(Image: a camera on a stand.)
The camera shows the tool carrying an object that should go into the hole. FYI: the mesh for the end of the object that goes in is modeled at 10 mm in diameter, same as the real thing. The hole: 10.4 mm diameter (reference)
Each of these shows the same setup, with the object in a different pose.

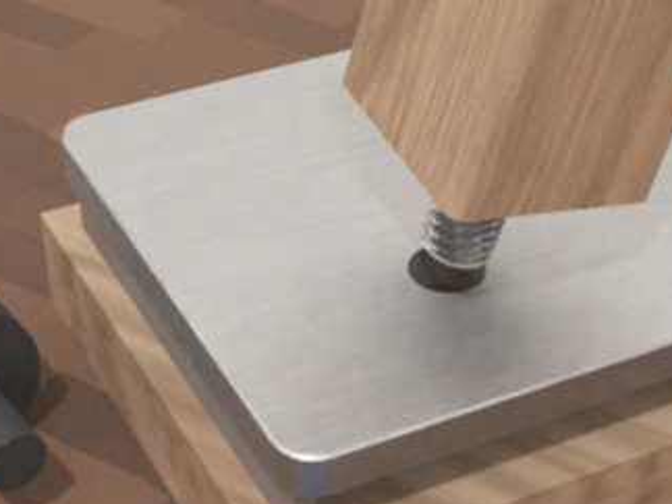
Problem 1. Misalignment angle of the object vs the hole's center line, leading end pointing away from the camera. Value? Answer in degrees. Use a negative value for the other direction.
-2.6

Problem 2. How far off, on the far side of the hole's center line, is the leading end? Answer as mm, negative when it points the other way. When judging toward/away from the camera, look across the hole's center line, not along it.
1

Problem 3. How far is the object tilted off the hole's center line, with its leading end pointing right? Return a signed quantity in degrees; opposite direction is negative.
-11.9

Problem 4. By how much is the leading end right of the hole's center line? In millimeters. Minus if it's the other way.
1
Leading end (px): (455, 247)

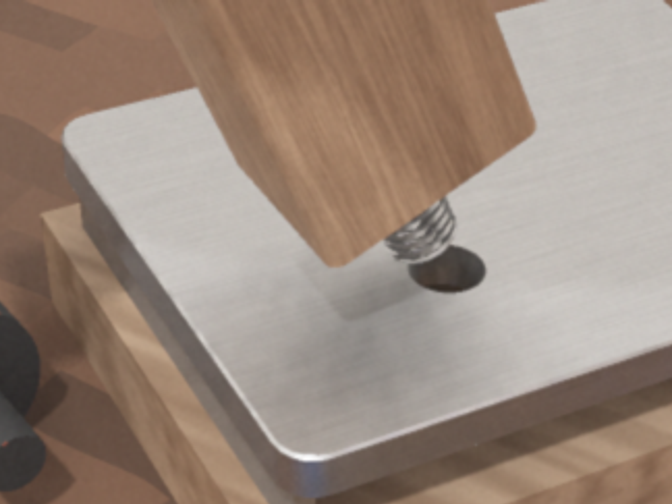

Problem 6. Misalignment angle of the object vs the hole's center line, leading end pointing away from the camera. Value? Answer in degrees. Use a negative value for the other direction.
9.0

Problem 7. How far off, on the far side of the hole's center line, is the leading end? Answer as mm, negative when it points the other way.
1

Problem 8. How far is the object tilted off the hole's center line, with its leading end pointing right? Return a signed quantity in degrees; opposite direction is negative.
22.0

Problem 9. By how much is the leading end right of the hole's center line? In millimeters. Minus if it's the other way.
-4
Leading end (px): (422, 237)

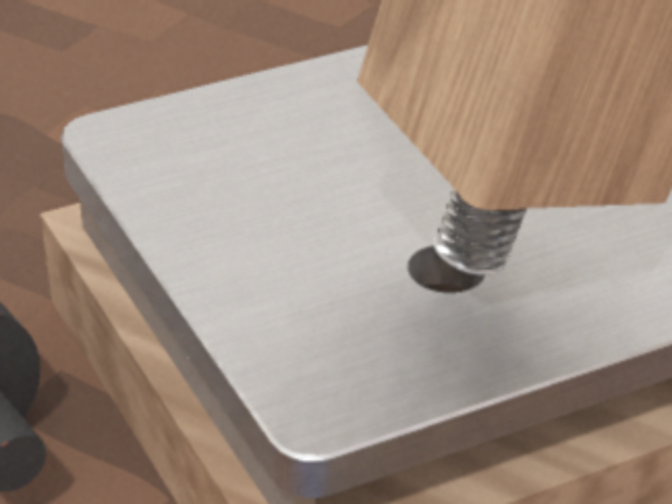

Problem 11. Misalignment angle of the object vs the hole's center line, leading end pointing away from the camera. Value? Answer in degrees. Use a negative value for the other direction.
-7.7

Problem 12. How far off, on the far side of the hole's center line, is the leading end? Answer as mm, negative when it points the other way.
-3

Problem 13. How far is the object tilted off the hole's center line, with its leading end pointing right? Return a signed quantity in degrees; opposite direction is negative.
-12.7

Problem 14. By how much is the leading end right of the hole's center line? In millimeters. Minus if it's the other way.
3
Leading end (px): (469, 254)

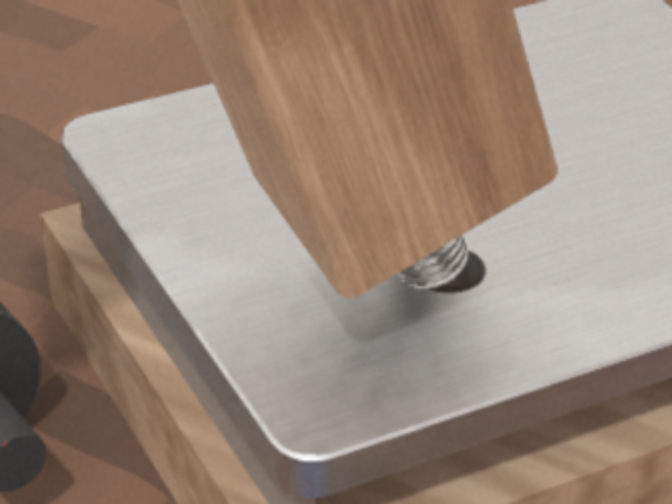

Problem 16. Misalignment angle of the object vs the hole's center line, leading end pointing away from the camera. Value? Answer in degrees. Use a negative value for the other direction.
10.9

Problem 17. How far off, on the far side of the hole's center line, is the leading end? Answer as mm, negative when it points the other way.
-1

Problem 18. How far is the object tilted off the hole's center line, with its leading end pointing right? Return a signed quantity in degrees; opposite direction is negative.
17.7

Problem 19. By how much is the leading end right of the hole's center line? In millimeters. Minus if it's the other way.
-2
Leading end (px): (432, 261)

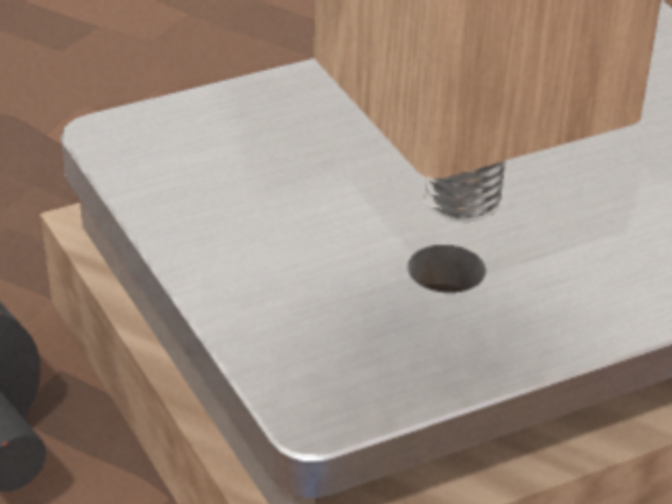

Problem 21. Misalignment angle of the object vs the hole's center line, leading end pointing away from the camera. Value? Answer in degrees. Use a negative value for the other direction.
0.1

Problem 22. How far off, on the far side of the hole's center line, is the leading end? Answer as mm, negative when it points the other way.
1

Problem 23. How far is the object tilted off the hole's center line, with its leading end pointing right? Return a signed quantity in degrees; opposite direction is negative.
-0.3

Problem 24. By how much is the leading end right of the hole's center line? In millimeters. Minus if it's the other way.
1
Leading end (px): (462, 201)

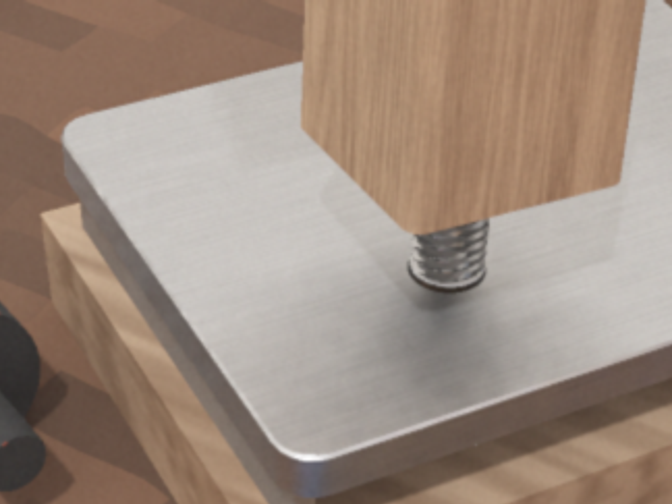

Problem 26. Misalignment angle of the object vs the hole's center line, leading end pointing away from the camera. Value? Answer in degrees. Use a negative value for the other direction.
-4.9

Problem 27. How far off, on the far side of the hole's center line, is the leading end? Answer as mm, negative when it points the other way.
-3

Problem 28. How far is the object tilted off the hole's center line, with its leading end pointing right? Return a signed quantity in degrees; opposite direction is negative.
0.4
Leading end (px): (446, 267)

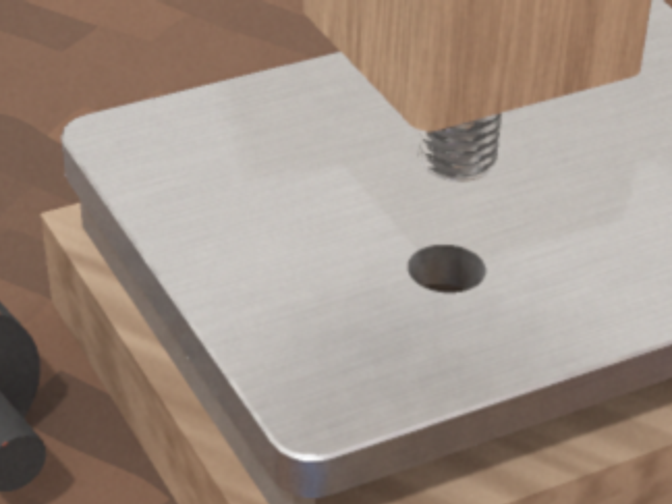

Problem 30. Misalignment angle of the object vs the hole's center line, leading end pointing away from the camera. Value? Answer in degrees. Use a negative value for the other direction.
0.0

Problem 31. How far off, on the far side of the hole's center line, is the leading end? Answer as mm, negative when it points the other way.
0

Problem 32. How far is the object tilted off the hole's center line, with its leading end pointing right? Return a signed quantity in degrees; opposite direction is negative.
0.0

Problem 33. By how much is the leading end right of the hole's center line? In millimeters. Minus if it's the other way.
0
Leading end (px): (457, 160)

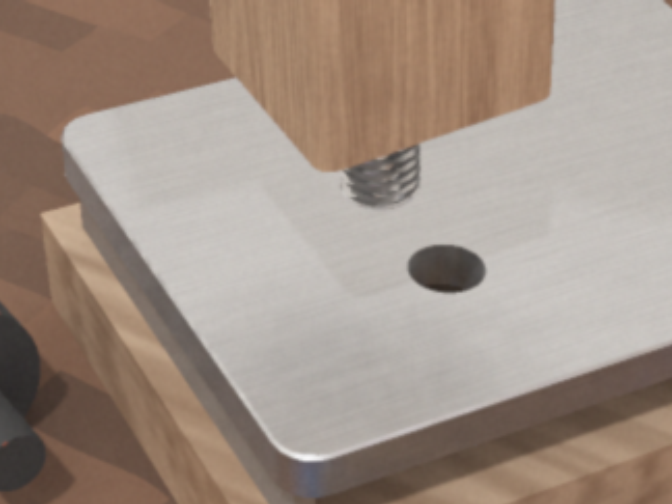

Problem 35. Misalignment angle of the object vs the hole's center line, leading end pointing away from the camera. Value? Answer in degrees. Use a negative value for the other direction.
2.1

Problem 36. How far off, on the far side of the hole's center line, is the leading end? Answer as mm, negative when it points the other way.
-4

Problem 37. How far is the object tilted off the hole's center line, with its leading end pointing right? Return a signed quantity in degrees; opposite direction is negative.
3.6

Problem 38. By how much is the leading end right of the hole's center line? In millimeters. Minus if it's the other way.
-9
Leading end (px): (380, 187)
